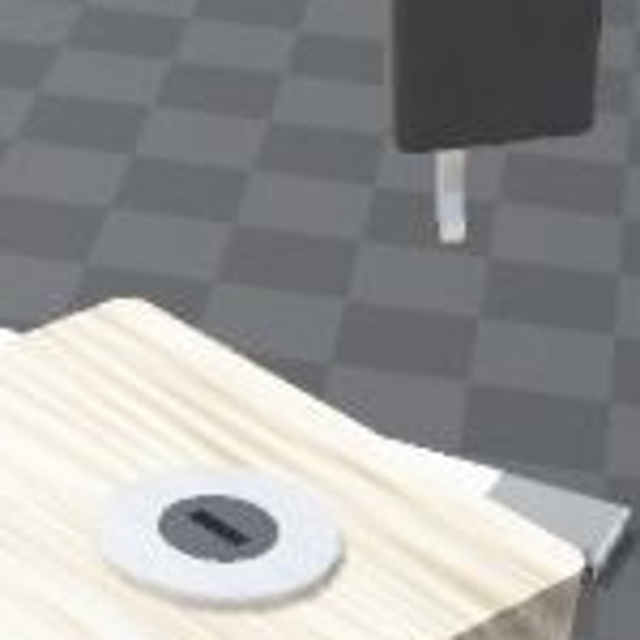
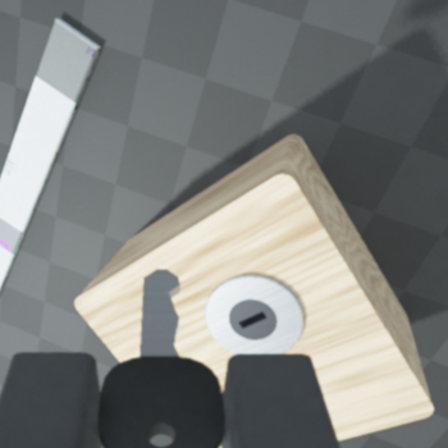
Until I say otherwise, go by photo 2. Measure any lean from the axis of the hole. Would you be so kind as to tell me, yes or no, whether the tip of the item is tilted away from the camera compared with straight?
No

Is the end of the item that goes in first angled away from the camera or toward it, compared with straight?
toward

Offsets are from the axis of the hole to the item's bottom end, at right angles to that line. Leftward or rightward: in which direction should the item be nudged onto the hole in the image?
Rightward

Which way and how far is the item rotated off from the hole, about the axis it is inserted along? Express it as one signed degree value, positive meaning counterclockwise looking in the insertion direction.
-39°

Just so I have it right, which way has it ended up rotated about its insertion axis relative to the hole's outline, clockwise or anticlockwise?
Clockwise

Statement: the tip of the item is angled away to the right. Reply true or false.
false

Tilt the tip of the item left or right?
Right

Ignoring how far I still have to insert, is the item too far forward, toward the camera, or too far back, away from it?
It's too far forward.

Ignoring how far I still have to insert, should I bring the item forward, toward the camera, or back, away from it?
I should bring it back.

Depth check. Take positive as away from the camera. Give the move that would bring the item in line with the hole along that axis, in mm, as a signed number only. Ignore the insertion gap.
+20.2
